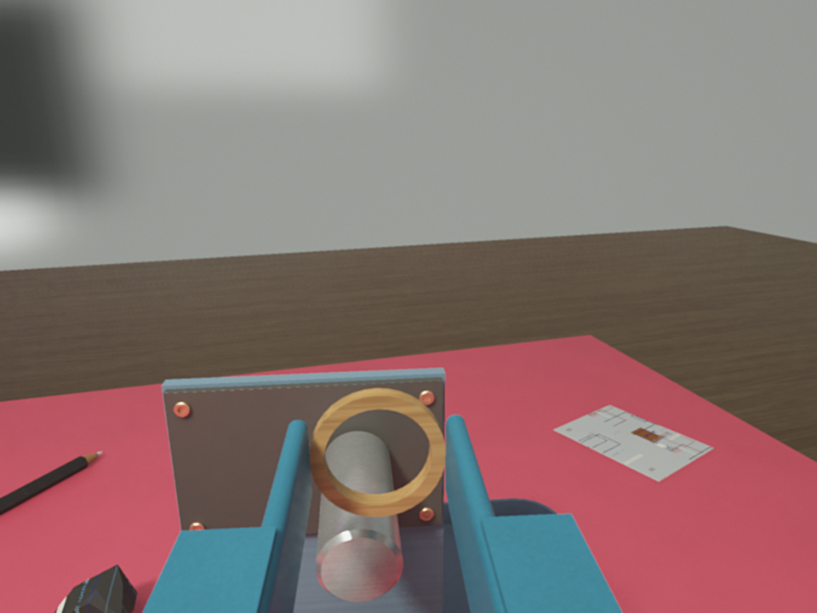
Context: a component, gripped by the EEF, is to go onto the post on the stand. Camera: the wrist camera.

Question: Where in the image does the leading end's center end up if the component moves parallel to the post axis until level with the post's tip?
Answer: x=375, y=430

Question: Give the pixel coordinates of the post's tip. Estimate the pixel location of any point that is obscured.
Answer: x=359, y=570

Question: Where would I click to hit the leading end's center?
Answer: x=377, y=448

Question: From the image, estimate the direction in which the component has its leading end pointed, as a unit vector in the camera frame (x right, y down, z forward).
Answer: [-0.10, -0.28, 0.95]

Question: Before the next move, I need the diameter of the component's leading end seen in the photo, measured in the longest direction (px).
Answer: 133 px

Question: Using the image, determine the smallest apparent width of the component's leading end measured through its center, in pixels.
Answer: 117 px

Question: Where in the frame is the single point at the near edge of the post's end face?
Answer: x=357, y=537

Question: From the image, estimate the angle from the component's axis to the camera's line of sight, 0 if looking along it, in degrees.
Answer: 30°

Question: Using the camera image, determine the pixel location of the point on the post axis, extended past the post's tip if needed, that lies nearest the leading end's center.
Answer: x=360, y=595

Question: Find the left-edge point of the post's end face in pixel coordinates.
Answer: x=321, y=573

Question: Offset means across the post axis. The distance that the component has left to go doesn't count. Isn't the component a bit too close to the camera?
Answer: Yes
